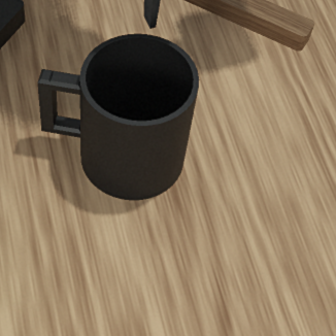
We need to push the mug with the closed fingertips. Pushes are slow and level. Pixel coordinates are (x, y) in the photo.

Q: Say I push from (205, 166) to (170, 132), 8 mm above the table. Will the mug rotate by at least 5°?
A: Yes
